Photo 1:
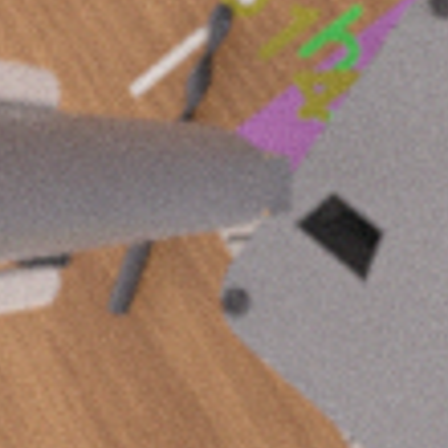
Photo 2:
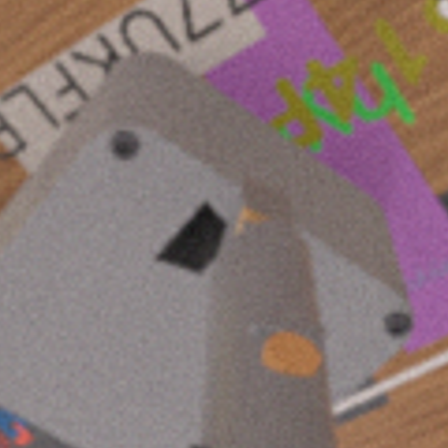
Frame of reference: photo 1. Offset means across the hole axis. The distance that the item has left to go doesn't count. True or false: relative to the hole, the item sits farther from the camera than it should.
True
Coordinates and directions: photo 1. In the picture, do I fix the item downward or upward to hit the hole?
Fix it downward in the picture.
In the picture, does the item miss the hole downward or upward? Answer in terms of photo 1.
It misses upward in the picture.
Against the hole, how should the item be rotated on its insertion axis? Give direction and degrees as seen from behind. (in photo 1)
Clockwise 23°
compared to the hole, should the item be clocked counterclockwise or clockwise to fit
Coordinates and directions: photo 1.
clockwise
